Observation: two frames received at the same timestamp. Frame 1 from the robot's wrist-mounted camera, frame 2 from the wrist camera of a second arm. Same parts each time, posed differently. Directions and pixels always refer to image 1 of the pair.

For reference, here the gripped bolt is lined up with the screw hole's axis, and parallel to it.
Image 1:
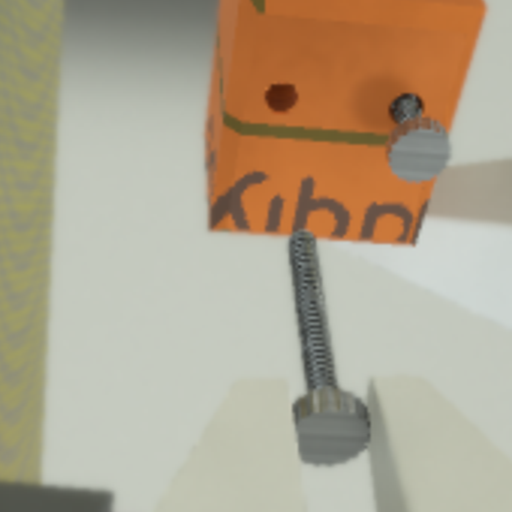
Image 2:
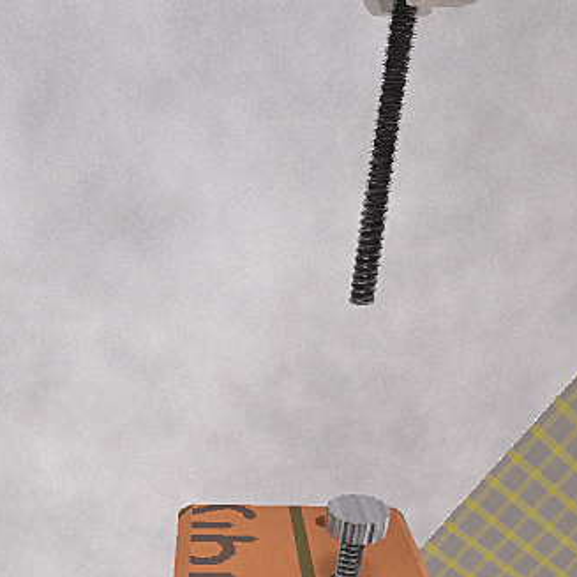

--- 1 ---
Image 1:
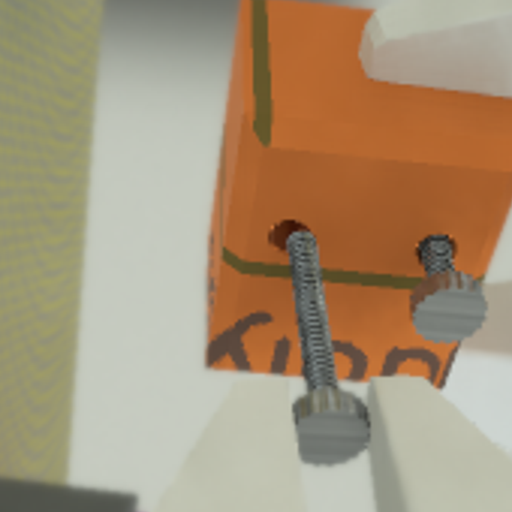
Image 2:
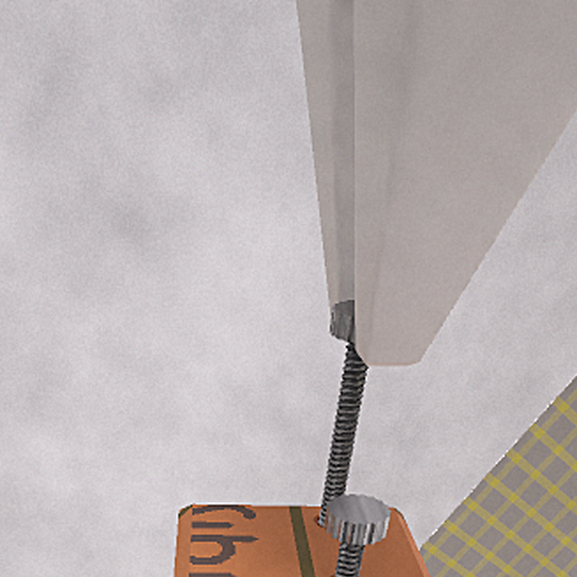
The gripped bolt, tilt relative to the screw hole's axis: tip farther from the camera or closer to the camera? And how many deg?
0°

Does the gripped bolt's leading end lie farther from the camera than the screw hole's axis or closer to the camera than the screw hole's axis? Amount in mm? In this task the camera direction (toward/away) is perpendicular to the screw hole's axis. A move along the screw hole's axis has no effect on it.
farther, 0.5 mm

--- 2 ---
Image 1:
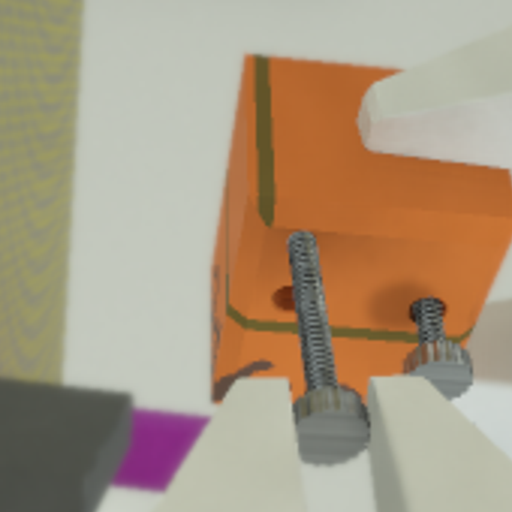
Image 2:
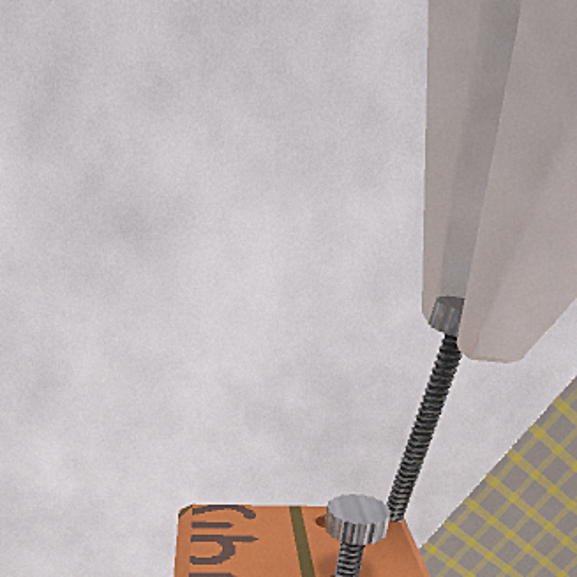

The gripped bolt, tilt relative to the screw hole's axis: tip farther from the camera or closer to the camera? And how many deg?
farther, 6°

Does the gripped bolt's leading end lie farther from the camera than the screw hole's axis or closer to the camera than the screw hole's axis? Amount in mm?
closer, 8.9 mm

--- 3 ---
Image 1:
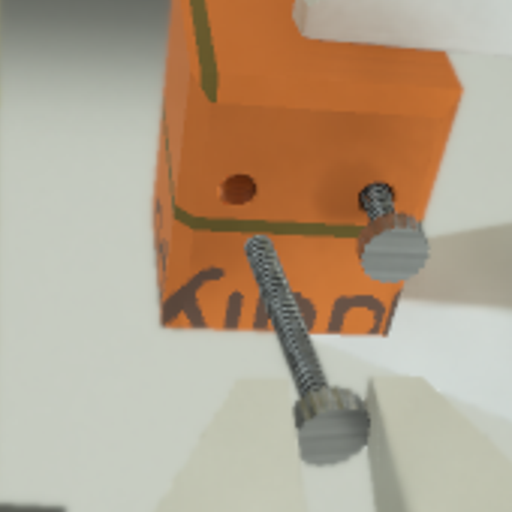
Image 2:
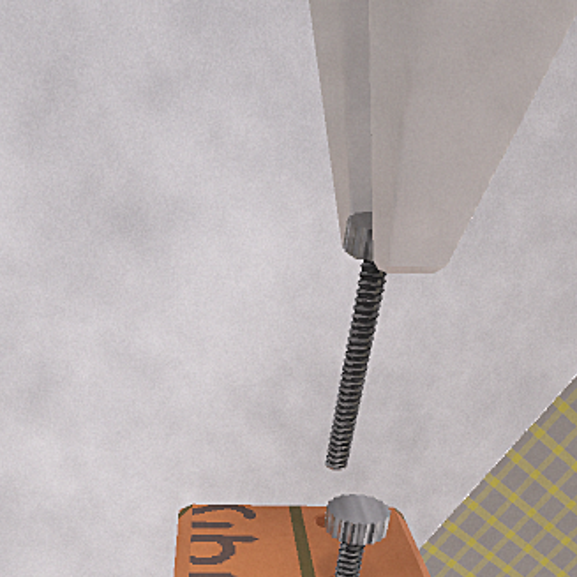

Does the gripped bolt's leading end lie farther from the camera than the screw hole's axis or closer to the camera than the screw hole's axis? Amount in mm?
farther, 0.7 mm

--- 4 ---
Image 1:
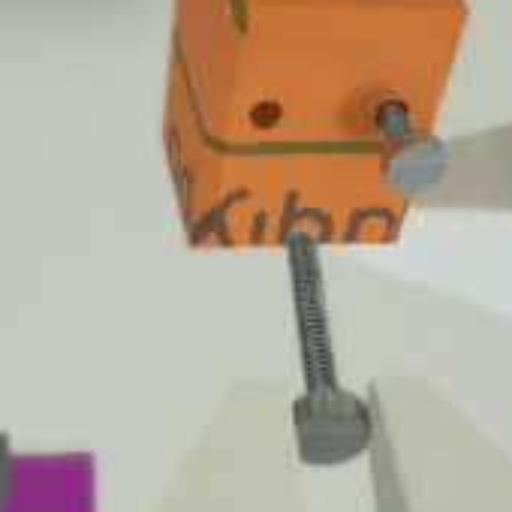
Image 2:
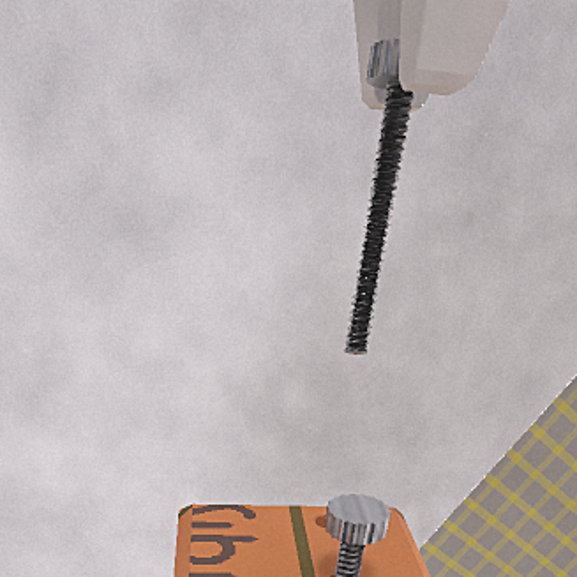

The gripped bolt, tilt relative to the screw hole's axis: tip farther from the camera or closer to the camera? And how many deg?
farther, 7°

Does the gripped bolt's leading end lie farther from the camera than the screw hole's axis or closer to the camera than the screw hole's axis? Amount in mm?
closer, 0.8 mm

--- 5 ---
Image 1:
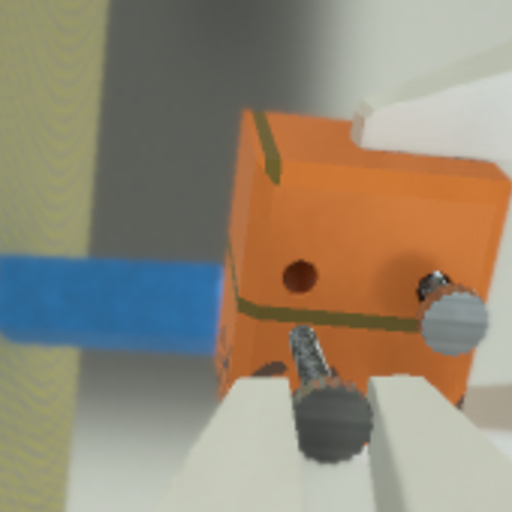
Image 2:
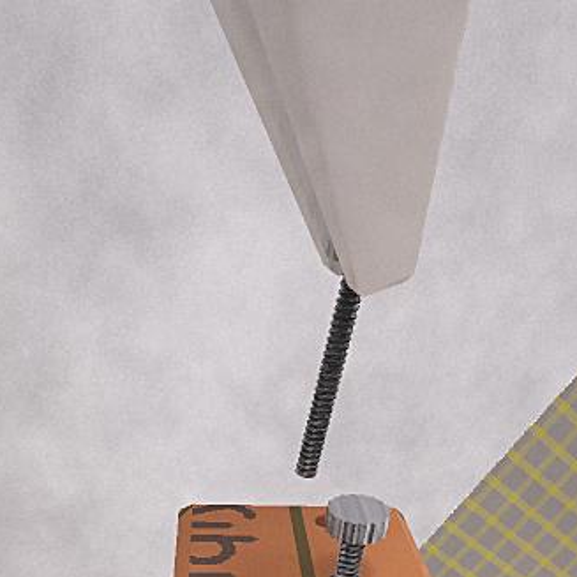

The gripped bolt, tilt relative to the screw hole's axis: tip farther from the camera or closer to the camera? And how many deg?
farther, 8°

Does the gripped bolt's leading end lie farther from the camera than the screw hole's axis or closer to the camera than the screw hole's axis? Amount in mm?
farther, 3.8 mm
